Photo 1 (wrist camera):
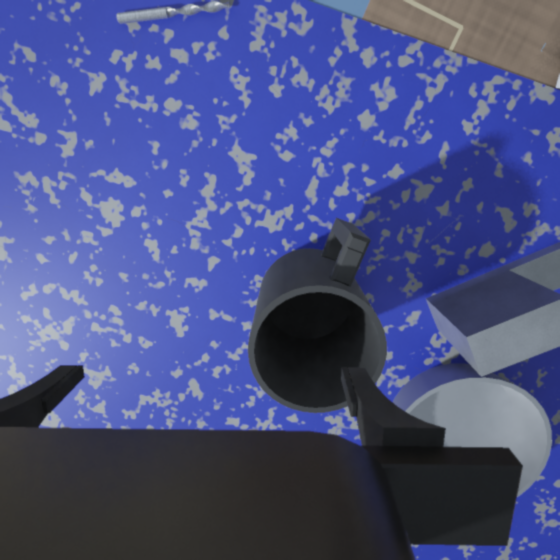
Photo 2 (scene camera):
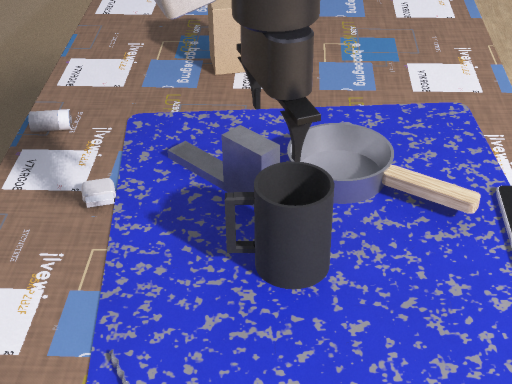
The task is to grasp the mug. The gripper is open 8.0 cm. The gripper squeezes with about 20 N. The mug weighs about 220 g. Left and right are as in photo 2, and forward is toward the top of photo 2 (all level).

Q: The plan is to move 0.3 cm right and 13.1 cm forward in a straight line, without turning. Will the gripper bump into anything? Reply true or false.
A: false
